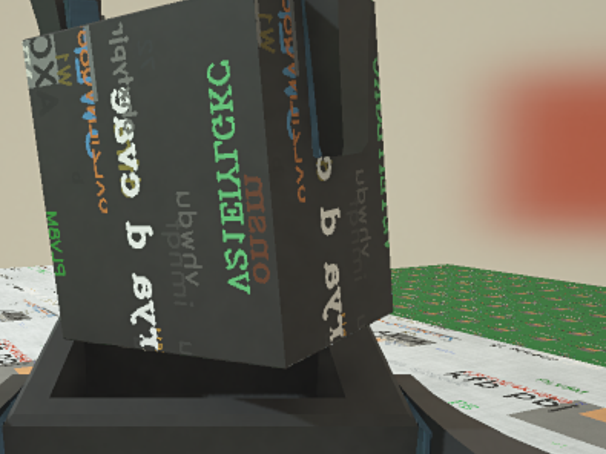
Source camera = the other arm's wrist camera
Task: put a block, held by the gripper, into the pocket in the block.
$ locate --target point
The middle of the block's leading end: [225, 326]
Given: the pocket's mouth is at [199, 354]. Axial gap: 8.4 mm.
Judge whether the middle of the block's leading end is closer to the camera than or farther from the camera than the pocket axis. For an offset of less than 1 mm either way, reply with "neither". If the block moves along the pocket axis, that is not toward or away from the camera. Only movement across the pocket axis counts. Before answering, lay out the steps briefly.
Leading end at [225, 326], pocket at [199, 354]
Gap along the axis ≈ 8.4 mm
Pushed straight in, it lands at [225, 364]
Its miss has a component of 9.8 px closer to the camera
Scale that way ≈ 2.01 px/mm
Offset = 9.8 / 2.01 = 4.9 mm
Answer: Closer

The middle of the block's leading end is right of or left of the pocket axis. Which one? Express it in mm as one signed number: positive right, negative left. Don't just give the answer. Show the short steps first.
Leading end at [225, 326], pocket at [199, 354]
Gap along the axis ≈ 8.4 mm
Pushed straight in, it lands at [225, 364]
Its miss has a component of 25.8 px right
Scale that way ≈ 4.76 px/mm
Offset = 25.8 / 4.76 = 5.4 mm
Answer: 5.4

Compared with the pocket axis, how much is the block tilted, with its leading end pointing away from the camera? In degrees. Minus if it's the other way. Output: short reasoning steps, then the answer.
If it were straight, the block would be seen about 68° from end-on
It's seen about 76° from end-on
Its rear end leans 76 - 68 = 8° farther from the camera, so its leading end points closer to the camera
Answer: -8

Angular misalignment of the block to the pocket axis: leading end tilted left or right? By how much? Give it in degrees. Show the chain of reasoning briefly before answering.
Leading end at [225, 326]
50 mm back along its center line: [200, 75]
If it were straight, that would be at [226, 74]
The difference has a component of 25.9 px left
At about 5.33 px/mm, that's 25.9 / 5.33 = 4.9 mm
Its rear end leans asin(4.9 / 50) = 6° that way, so its leading end points right
Answer: 6° right

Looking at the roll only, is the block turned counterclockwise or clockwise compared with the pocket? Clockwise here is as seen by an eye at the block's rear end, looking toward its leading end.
Clockwise

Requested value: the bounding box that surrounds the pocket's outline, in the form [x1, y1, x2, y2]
[48, 319, 345, 398]

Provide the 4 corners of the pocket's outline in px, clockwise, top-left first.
[83, 319], [320, 319], [345, 398], [48, 398]

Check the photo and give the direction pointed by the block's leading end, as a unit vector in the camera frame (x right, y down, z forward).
[0.10, 0.98, 0.18]

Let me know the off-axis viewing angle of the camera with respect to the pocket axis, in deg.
65
